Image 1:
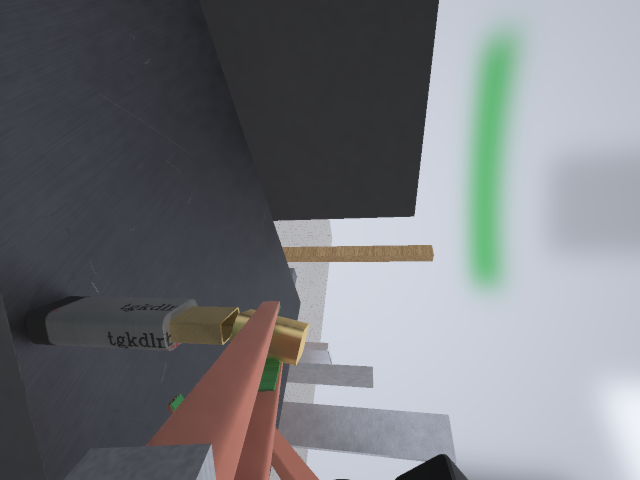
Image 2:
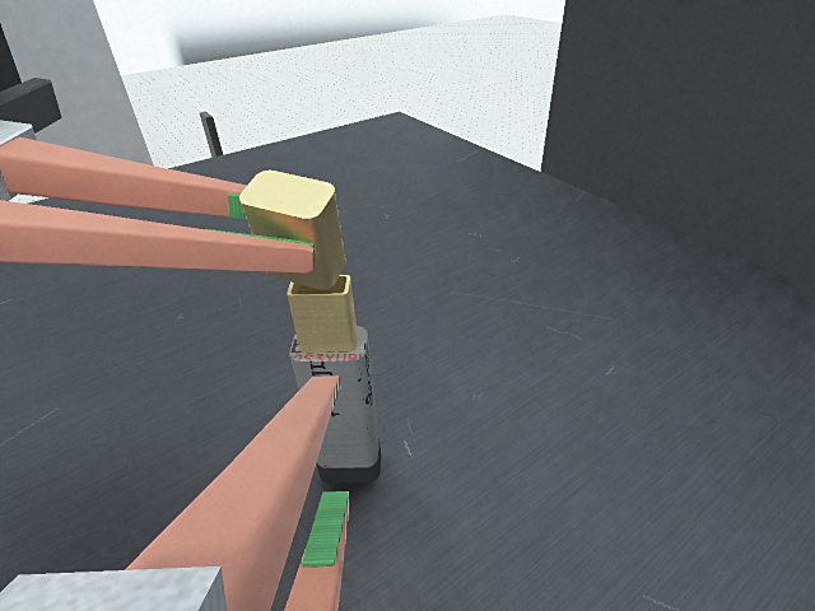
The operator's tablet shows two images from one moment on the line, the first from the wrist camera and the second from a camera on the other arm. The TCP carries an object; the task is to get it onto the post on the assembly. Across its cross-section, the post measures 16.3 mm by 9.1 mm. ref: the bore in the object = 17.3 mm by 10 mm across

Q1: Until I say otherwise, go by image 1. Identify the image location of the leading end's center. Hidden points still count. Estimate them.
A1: [240, 326]
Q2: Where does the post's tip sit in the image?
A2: [231, 325]
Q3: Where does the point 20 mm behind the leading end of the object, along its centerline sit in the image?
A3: [290, 339]
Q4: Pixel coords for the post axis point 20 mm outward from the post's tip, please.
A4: [279, 326]
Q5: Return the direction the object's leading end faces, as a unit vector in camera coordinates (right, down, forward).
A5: [-0.97, -0.22, 0.10]
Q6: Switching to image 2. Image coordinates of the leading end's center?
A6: [305, 266]
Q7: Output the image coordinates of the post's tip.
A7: [319, 284]
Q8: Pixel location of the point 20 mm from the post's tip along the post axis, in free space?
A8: [307, 219]
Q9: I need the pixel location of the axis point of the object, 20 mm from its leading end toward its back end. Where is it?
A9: [291, 209]
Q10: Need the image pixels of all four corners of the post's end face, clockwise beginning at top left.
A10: [292, 275], [350, 274], [347, 294], [285, 295]
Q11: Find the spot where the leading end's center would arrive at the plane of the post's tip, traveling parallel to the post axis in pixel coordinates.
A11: [309, 283]
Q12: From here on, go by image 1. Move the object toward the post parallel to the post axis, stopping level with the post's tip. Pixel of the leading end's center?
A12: [227, 326]
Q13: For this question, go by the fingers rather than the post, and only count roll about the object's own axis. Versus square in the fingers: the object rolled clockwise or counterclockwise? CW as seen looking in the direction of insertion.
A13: Clockwise
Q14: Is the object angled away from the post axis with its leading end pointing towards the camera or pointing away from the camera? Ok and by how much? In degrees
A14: Towards, 8°
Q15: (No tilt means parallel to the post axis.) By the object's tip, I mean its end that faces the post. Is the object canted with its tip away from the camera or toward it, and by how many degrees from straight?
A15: Tip toward the camera, 8°
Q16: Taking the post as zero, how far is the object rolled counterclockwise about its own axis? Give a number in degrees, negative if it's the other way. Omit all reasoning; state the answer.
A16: -18
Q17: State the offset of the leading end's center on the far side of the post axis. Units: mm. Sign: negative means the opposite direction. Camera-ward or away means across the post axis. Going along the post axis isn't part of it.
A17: -3.0
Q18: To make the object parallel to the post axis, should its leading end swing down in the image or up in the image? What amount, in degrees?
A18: Down, 12°
